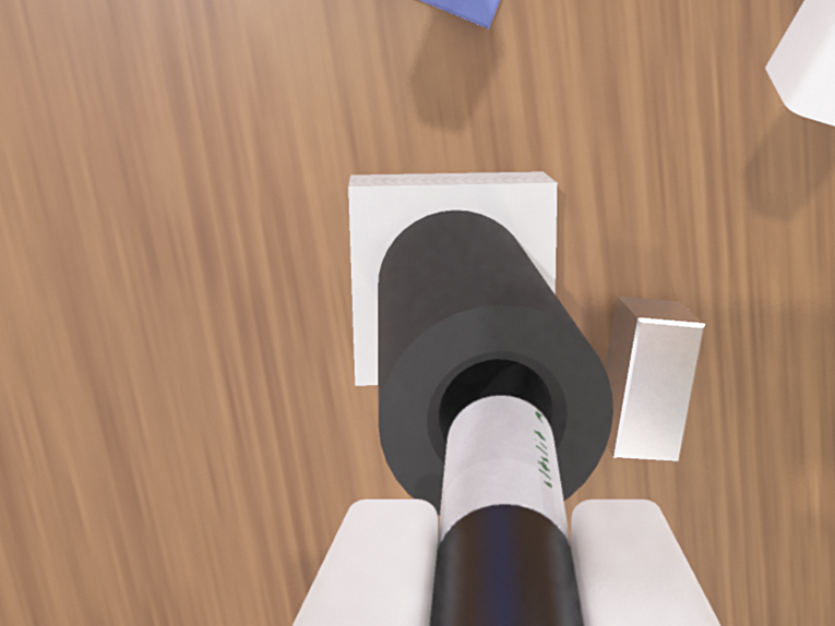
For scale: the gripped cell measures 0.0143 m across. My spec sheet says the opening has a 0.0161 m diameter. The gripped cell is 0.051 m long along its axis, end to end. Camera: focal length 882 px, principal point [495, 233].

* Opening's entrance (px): [497, 418]
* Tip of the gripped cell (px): [500, 444]
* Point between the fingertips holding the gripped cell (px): [504, 555]
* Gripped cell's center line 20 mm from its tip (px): [502, 524]
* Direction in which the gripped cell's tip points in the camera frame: [-0.01, -0.22, 0.98]
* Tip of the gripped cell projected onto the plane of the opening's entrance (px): [497, 434]
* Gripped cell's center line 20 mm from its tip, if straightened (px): [524, 522]
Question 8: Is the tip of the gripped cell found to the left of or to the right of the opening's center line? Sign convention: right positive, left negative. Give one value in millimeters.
-0.7
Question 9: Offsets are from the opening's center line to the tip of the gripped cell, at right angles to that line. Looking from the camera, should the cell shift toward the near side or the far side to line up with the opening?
Near side
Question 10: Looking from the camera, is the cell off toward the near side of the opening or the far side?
Far side
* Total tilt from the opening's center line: 7°
